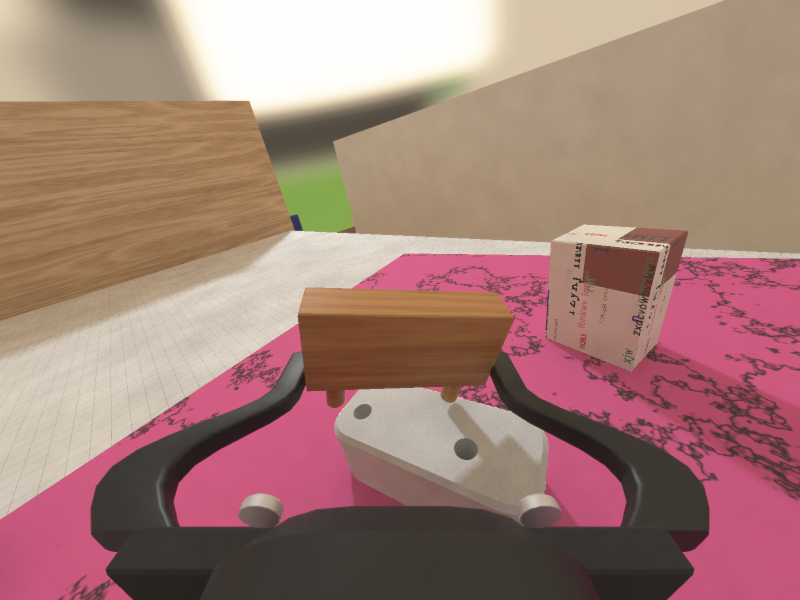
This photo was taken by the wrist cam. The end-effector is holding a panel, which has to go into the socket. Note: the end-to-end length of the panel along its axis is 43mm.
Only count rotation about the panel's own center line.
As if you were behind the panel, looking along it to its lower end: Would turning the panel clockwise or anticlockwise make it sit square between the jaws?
Clockwise

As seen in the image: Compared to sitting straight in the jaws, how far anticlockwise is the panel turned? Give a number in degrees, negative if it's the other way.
+7

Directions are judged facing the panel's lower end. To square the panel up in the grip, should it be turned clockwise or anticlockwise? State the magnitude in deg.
Anticlockwise, 7°

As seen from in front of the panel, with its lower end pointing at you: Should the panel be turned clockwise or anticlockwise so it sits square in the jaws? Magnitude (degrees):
Anticlockwise, 7°
